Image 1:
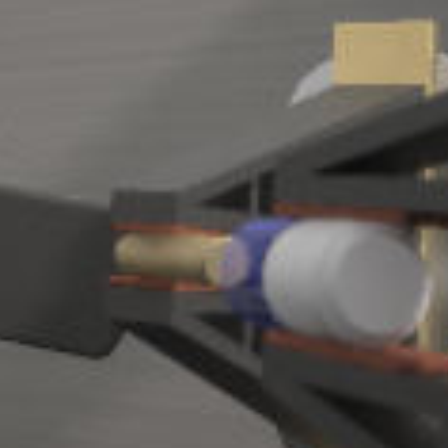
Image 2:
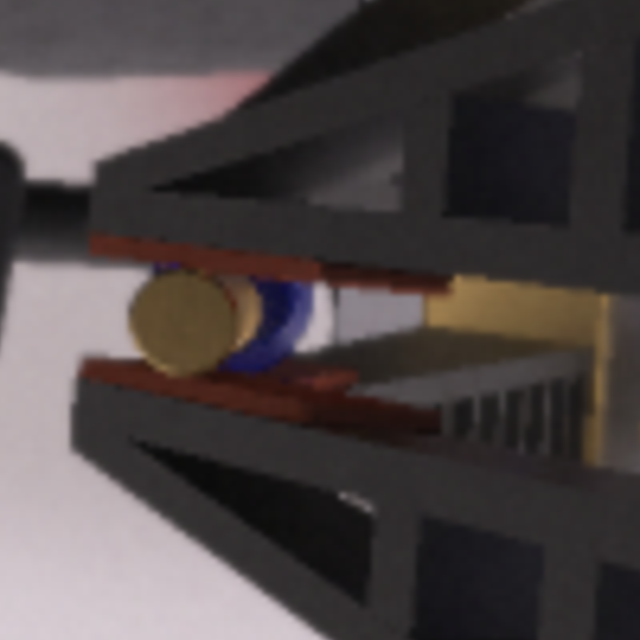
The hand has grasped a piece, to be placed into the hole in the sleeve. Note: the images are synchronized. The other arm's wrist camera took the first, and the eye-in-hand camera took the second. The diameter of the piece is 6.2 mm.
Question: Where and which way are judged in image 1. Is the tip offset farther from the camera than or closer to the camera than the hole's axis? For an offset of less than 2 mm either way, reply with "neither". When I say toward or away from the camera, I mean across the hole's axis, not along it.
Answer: neither
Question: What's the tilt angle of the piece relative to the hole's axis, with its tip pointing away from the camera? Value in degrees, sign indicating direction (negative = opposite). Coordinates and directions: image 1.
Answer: 0
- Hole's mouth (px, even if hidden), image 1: (269, 272)
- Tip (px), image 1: (225, 263)
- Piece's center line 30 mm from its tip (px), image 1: (142, 255)
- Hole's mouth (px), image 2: (229, 295)
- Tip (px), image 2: (214, 306)
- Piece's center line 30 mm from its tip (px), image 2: (187, 319)
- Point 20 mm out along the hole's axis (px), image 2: (215, 302)
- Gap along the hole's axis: 11.3 mm
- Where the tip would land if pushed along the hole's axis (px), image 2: (222, 302)
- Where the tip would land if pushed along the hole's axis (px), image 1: (266, 267)
